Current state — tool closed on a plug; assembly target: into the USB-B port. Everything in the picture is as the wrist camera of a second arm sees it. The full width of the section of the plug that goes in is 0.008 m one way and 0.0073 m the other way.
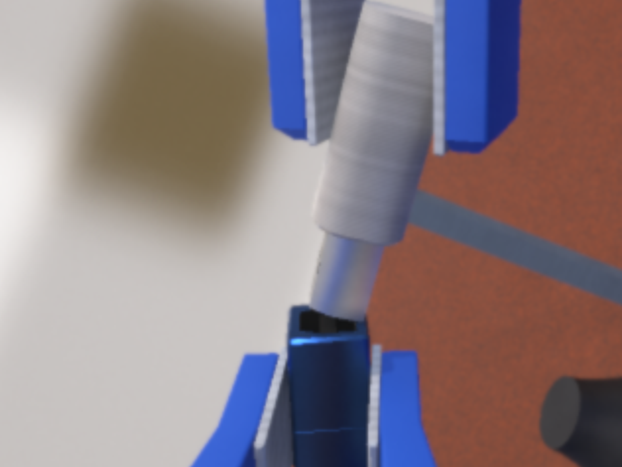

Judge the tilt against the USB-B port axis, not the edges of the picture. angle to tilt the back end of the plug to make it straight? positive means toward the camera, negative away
-5°
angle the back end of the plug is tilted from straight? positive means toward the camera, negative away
+5°
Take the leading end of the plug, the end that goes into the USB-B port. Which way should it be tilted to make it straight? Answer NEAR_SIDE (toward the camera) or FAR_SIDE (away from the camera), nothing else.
NEAR_SIDE
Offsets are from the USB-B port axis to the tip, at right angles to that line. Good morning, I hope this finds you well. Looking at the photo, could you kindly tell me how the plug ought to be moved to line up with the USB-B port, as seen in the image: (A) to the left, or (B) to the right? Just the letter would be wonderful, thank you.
A
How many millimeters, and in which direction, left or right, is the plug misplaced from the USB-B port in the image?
1 mm, right
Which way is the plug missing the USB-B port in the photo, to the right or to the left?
It's missing it to the right.
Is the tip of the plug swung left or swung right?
It's swung left.
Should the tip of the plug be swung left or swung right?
It should be swung right.
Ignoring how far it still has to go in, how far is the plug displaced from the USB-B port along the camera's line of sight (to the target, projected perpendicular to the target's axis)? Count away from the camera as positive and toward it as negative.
+2 mm
